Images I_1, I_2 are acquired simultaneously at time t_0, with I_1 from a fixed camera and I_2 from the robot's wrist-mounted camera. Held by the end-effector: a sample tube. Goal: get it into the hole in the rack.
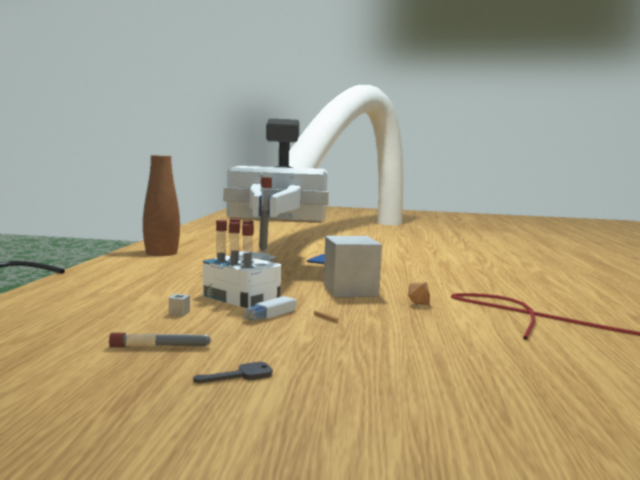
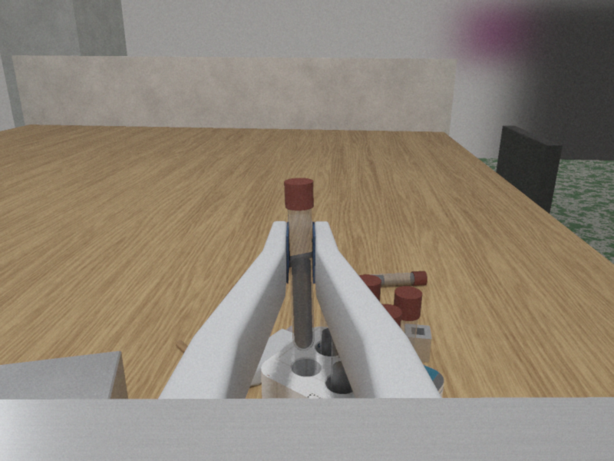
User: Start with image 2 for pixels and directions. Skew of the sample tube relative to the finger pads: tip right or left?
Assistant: right
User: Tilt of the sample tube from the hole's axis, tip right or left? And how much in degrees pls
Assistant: right, 1.7°
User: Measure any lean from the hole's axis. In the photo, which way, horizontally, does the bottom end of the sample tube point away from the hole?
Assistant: Right
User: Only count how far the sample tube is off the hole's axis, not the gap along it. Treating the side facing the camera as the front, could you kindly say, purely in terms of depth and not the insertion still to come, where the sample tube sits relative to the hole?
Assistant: In front of it
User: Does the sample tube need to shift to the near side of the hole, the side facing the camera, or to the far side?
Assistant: far
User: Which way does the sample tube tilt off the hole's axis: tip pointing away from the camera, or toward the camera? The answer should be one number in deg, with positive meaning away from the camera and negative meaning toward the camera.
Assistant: -0.5
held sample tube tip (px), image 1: [262, 251]
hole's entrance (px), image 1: [260, 264]
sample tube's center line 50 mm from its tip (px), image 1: [265, 198]
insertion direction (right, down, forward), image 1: [-0.04, 0.99, 0.16]
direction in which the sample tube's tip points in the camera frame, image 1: [-0.07, 0.98, 0.16]
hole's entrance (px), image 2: [306, 366]
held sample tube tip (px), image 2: [303, 348]
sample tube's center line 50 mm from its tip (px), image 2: [300, 232]
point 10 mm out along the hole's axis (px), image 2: [306, 346]
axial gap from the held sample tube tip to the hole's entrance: 11.4 mm
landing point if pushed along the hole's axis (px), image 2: [303, 372]
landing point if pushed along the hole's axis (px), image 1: [262, 263]
